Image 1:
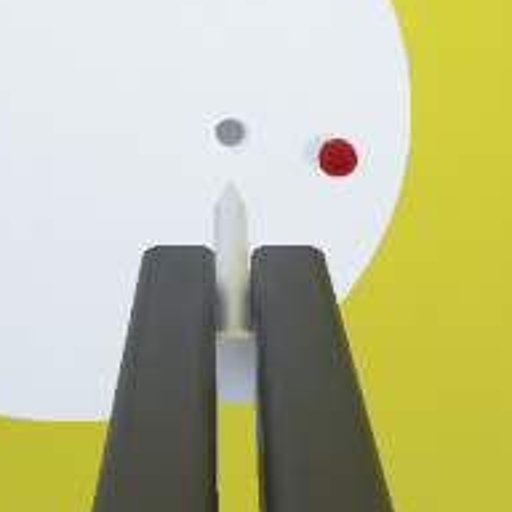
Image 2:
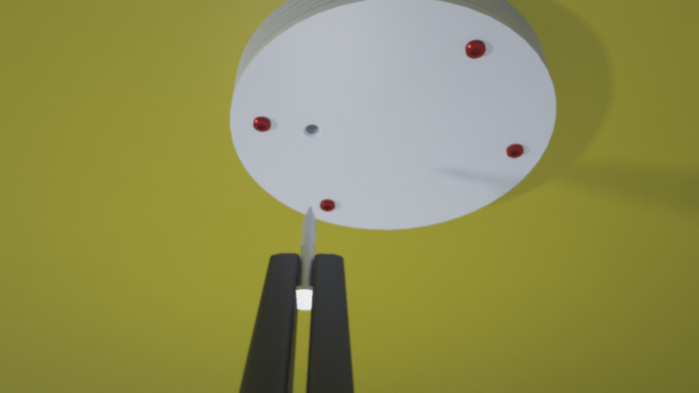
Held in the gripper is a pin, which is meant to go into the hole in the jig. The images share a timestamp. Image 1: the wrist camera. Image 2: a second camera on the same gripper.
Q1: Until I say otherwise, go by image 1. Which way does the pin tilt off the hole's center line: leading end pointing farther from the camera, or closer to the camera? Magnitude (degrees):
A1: 7 deg closer
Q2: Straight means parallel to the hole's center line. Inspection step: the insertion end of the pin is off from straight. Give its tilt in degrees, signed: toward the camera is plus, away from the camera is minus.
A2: 7°
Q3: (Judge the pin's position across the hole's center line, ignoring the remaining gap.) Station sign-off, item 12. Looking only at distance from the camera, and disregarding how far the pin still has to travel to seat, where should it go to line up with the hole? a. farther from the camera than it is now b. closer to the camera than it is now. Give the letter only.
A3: a
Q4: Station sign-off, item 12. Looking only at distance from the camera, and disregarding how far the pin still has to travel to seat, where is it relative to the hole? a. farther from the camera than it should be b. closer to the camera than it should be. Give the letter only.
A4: b
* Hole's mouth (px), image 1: (229, 134)
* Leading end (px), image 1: (230, 182)
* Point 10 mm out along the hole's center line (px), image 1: (230, 175)
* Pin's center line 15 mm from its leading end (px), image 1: (232, 281)
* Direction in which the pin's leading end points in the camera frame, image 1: [0.04, -0.43, 0.90]
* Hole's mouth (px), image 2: (312, 131)
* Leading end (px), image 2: (310, 206)
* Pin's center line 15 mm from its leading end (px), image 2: (307, 256)
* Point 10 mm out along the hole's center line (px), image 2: (310, 161)
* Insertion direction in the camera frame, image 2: [0.00, -0.78, 0.62]
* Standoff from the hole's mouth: 20.0 mm
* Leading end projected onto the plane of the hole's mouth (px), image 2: (313, 143)
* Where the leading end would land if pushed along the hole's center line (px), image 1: (227, 99)
